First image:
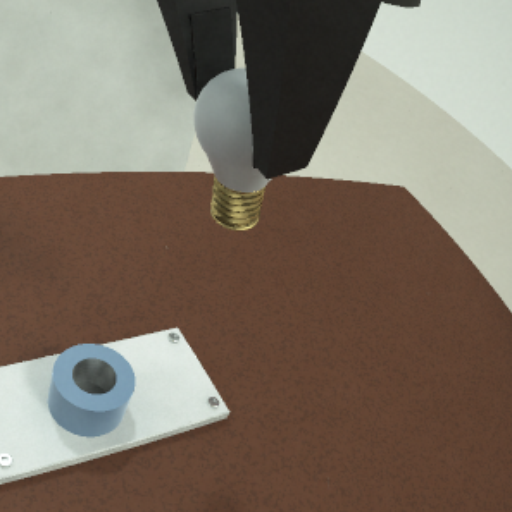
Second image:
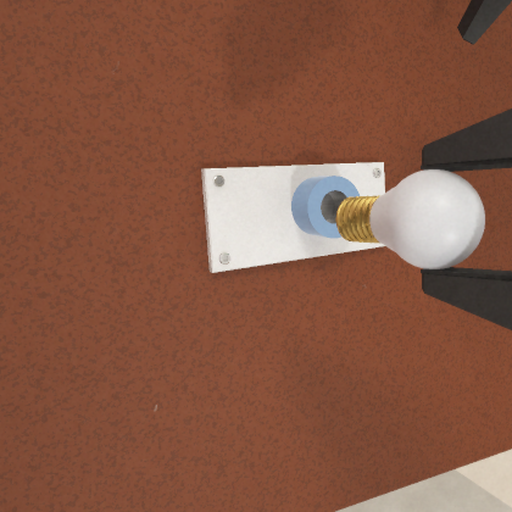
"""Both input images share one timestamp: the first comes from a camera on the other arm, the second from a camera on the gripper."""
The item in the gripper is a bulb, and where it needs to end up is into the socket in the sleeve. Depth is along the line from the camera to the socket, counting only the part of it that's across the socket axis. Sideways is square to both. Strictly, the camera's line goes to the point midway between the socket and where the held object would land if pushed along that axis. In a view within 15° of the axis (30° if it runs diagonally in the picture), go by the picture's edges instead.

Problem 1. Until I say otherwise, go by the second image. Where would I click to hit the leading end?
x=351, y=219
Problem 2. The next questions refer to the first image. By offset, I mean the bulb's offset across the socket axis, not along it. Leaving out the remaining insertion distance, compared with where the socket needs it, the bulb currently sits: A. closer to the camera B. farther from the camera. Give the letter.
B
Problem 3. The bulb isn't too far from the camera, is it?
Yes, it is.
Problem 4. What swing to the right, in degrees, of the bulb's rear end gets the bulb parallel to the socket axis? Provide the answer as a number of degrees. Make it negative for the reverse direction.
9
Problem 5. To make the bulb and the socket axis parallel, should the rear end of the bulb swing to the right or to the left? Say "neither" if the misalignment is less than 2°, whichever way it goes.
right
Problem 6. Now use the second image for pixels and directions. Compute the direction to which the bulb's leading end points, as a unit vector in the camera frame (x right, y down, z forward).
[-0.73, 0.00, 0.68]
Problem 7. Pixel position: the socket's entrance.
x=335, y=207
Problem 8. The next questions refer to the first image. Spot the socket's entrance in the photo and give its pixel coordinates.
x=94, y=375
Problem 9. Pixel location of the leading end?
x=234, y=214
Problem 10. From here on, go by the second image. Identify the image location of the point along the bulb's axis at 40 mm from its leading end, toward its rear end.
x=466, y=219
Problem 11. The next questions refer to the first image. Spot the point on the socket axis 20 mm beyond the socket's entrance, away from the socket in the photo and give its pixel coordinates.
x=105, y=336
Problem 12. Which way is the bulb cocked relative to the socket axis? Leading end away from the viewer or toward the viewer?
away
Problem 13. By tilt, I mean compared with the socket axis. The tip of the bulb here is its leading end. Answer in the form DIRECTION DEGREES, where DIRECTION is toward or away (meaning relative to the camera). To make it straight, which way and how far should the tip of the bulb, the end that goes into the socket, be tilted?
toward 10
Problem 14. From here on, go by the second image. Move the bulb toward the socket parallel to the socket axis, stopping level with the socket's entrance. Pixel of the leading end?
x=269, y=211
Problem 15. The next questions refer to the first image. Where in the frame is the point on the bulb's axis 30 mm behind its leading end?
x=248, y=123
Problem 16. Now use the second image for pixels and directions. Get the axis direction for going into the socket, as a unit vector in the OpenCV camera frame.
[-0.55, -0.05, 0.83]
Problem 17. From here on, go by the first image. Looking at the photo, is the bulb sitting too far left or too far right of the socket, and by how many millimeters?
Too far right, 24.0 mm
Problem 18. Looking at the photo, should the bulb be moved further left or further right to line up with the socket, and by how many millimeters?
Further left, 24.0 mm
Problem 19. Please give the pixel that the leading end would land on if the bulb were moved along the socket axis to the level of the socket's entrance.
x=175, y=358
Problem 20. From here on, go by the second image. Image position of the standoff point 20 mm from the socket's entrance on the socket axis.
x=360, y=208
